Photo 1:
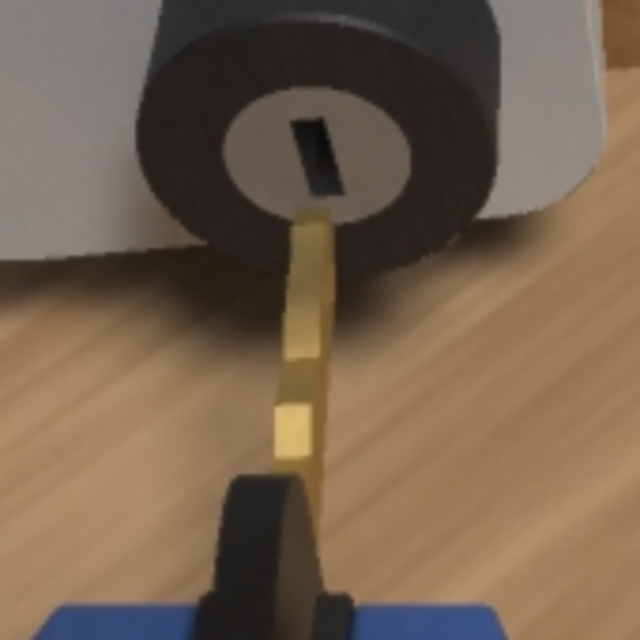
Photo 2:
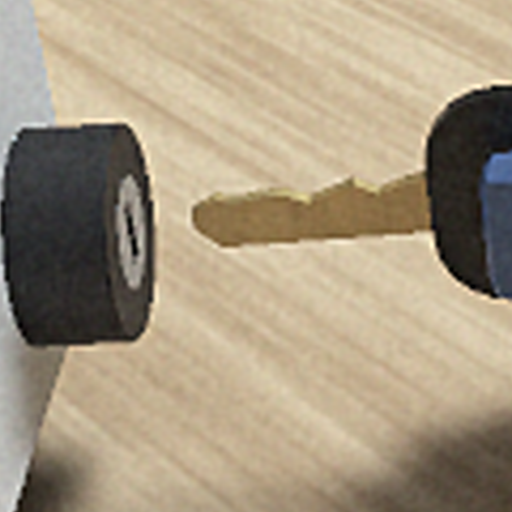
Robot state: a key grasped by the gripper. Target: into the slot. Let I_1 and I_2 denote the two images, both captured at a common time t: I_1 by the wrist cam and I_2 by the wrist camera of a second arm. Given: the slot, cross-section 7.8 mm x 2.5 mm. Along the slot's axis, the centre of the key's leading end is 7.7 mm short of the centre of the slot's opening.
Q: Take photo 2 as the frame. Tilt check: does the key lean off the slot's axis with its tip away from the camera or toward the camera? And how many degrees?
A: Toward, 1°

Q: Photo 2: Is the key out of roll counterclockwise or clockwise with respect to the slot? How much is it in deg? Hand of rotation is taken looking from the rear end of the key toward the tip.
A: Clockwise, 6°

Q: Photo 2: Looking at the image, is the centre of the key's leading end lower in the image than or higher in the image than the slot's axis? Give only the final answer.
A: Higher

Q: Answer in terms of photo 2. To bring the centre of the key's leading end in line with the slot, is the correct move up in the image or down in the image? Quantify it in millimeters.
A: Down, 1.4 mm
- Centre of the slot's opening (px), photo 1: (317, 158)
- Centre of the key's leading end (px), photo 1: (315, 220)
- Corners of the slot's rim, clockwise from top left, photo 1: (288, 119), (324, 116), (345, 194), (311, 198)
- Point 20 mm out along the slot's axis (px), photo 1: (292, 368)
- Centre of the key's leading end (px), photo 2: (193, 217)
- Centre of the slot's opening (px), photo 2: (131, 232)
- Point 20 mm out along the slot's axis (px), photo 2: (297, 223)
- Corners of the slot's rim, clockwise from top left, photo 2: (127, 198), (138, 254), (134, 265), (124, 210)
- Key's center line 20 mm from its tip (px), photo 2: (362, 204)
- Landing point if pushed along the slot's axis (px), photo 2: (130, 220)
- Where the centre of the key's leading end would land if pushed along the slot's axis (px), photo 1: (324, 145)
